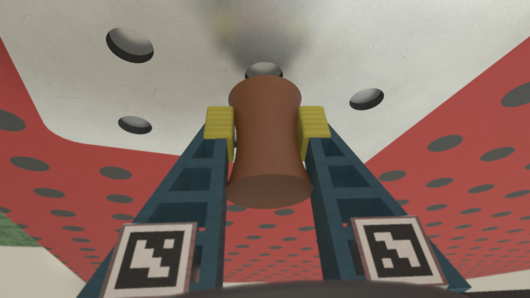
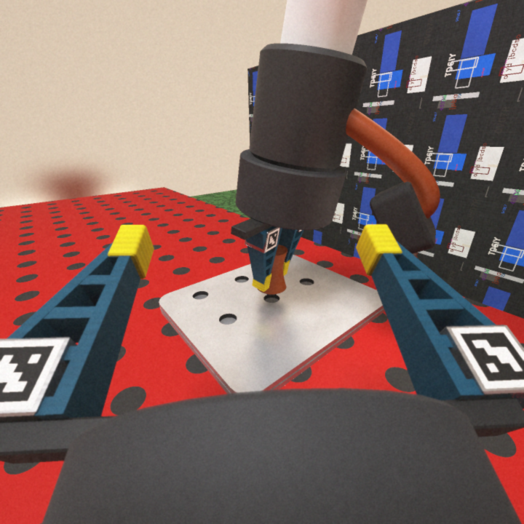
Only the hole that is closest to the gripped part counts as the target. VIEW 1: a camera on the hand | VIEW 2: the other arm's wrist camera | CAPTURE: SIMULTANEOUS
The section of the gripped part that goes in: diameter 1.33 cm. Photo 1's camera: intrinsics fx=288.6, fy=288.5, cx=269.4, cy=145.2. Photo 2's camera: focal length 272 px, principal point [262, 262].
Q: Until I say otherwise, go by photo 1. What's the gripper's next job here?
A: It's lined up and straight, so slide it straight in.
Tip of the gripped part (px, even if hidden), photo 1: [264, 90]
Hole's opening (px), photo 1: [263, 76]
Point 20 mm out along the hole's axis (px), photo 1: [265, 116]
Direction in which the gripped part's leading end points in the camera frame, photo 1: [-0.05, -0.85, 0.53]
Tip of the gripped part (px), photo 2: [271, 291]
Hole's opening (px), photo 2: [271, 298]
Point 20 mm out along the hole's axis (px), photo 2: [271, 279]
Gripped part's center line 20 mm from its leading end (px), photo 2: [271, 272]
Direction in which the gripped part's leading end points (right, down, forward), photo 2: [0.01, 0.90, 0.43]
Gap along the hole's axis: 7.1 mm
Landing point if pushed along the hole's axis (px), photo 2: [271, 298]
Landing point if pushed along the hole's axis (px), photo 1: [263, 77]
